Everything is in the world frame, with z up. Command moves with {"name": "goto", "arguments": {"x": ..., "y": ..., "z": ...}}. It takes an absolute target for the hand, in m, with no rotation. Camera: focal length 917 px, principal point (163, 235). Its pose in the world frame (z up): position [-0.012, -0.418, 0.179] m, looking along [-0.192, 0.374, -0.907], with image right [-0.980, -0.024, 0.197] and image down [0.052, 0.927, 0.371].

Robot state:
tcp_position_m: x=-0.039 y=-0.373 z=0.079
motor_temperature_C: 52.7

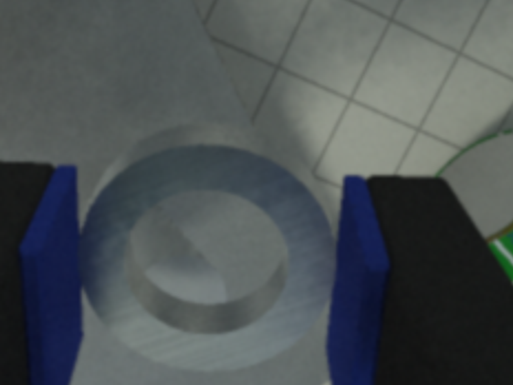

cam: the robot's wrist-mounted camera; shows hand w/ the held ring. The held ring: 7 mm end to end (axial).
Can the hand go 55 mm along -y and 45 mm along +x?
{"name": "goto", "arguments": {"x": 0.006, "y": -0.428, "z": 0.079}}
